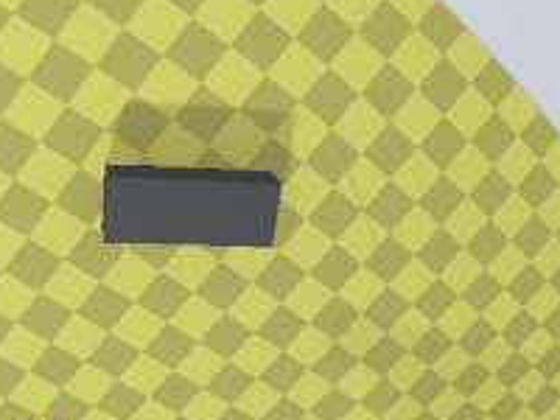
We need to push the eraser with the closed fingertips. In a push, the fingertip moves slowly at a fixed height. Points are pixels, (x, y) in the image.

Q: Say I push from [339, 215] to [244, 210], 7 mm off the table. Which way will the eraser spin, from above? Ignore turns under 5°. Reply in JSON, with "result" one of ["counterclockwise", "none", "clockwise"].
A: {"result": "none"}
